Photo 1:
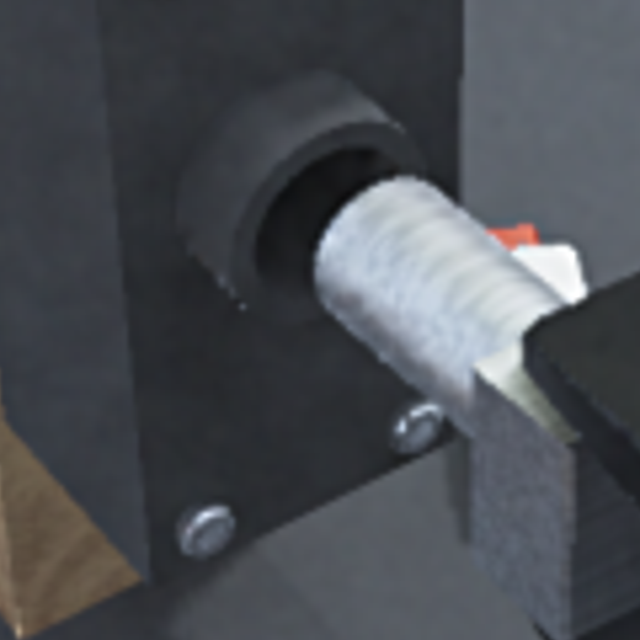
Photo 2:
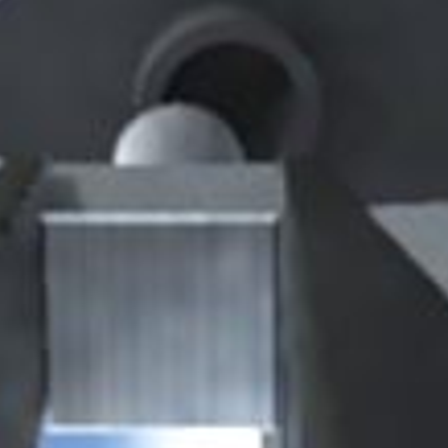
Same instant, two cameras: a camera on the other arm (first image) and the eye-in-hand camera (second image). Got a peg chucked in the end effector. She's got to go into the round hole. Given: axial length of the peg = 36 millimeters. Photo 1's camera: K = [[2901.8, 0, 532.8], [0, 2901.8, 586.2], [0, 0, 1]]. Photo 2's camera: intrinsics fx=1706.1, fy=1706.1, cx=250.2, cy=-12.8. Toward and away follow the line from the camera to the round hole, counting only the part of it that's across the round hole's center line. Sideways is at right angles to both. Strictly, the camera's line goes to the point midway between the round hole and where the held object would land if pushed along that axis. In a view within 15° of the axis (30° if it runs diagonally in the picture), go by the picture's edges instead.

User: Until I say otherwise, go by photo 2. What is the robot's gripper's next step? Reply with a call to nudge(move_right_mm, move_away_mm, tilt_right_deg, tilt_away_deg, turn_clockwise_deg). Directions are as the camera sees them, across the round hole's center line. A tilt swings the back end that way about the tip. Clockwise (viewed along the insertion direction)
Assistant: nudge(6.0, -1.6, 4, 0, 0)
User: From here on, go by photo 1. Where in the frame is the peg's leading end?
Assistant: (382, 250)
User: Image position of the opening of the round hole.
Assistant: (329, 224)
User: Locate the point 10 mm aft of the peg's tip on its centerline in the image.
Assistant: (457, 315)
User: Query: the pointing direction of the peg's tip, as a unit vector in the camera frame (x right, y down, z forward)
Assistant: [-0.60, -0.55, 0.58]
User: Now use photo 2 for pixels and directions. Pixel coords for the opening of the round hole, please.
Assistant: (230, 108)
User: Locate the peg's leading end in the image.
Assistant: (178, 165)
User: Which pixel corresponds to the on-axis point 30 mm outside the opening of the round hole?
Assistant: (249, 215)
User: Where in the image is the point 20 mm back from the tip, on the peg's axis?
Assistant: (169, 245)
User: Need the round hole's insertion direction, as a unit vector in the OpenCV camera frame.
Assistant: [-0.07, -0.25, 0.97]
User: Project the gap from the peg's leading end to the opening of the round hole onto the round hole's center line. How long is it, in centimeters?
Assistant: 1.07 cm
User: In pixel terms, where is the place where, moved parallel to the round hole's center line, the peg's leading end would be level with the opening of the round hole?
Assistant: (176, 130)
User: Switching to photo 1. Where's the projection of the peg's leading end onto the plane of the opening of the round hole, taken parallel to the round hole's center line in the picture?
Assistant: (306, 178)
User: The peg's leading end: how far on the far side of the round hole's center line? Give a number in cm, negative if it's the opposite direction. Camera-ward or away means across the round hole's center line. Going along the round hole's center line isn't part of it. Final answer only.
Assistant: -0.60
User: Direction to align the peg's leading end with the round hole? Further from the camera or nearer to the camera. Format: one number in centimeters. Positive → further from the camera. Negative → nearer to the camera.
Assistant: 0.60
